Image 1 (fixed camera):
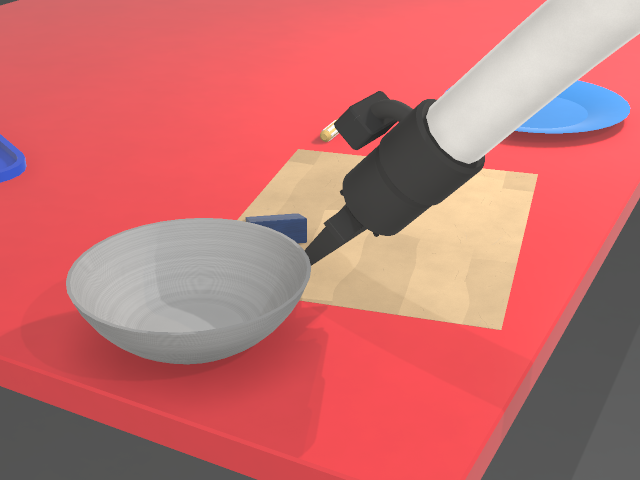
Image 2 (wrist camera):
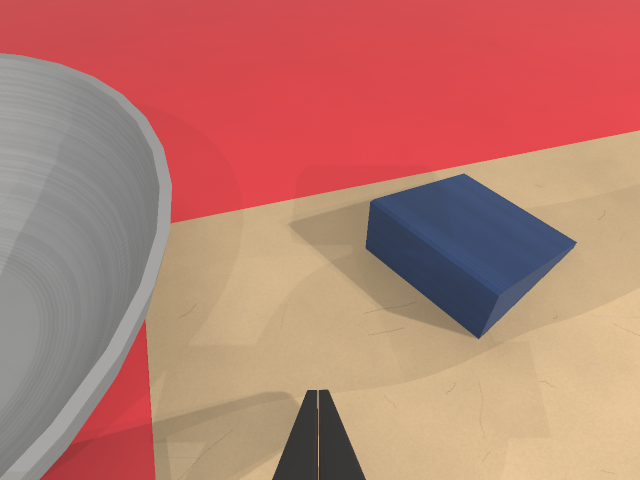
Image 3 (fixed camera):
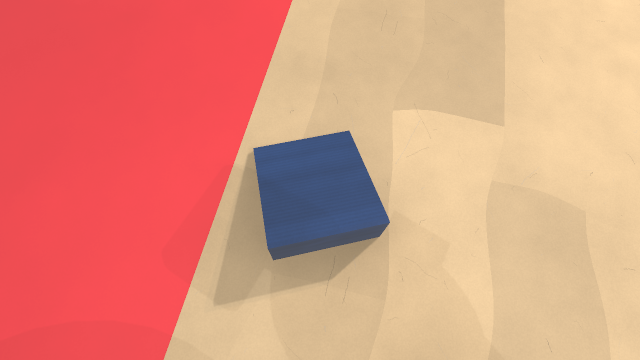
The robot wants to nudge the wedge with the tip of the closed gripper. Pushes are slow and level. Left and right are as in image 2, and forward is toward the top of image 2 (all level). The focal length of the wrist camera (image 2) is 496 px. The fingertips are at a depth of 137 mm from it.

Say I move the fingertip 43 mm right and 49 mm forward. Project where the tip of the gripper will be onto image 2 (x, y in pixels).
(444, 267)

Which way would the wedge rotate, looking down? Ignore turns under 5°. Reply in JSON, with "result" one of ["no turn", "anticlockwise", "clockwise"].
{"result": "no turn"}

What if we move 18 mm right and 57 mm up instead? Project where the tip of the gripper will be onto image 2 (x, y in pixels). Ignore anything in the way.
(412, 286)

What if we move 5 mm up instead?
(318, 400)
